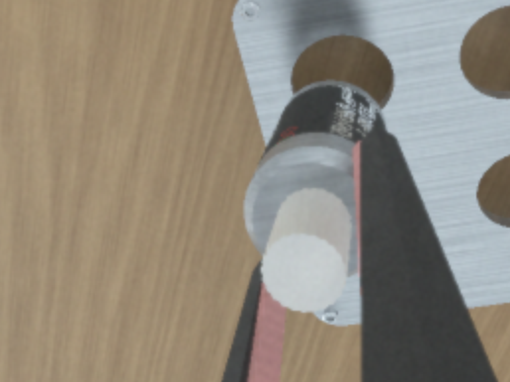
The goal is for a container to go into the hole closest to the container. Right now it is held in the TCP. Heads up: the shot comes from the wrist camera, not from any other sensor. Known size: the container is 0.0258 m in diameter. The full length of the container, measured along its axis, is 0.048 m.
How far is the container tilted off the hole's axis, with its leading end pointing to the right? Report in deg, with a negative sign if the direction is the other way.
+5
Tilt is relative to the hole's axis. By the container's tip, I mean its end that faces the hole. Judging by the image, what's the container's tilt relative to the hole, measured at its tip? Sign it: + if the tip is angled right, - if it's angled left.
5°
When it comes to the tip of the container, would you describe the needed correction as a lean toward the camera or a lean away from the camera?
Toward
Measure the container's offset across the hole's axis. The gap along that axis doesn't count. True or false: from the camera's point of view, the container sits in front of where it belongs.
False
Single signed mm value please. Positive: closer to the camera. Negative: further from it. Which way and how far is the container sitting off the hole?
-5.7
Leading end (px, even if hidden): (333, 128)
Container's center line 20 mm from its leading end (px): (324, 173)
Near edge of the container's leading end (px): (333, 85)
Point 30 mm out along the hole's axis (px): (344, 160)
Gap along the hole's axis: 0.0117 m
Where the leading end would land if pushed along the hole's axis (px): (333, 101)
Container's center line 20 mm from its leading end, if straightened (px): (333, 189)
